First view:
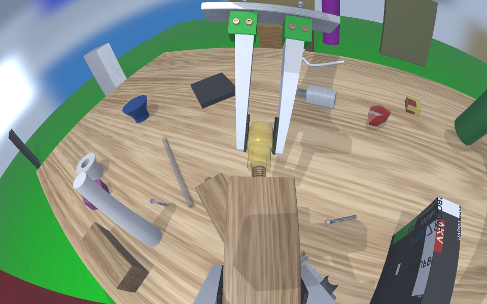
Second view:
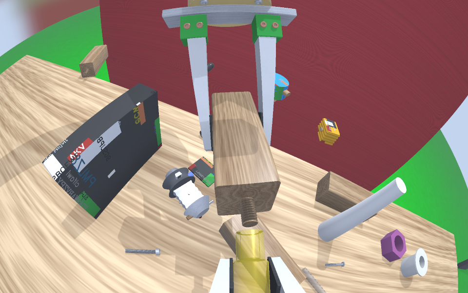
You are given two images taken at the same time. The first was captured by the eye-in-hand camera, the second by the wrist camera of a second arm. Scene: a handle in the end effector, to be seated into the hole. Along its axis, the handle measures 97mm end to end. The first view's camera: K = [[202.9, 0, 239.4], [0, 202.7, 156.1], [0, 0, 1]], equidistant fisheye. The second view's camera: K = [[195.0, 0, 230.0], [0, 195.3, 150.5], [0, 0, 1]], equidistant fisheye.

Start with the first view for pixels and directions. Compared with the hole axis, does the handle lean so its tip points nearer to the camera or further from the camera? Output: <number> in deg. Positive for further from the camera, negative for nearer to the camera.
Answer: -6
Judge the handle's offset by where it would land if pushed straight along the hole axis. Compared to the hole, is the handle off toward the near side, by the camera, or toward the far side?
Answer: Toward the near side, 3.6 mm.
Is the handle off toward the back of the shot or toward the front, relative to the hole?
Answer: Toward the front
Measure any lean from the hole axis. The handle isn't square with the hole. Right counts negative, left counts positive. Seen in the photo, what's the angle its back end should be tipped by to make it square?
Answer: 5°
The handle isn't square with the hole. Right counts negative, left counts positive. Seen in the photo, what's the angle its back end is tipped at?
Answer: -5°
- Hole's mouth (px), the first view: (258, 167)
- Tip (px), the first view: (258, 168)
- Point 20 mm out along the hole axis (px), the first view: (256, 199)
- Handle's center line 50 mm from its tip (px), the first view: (259, 263)
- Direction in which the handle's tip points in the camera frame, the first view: [0.03, -0.84, 0.55]
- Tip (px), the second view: (250, 224)
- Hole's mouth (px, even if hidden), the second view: (249, 232)
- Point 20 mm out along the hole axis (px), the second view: (247, 195)
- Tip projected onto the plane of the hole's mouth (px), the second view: (250, 230)
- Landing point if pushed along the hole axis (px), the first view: (259, 164)
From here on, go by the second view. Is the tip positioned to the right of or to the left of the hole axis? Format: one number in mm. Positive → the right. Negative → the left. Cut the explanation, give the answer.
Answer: 0.5
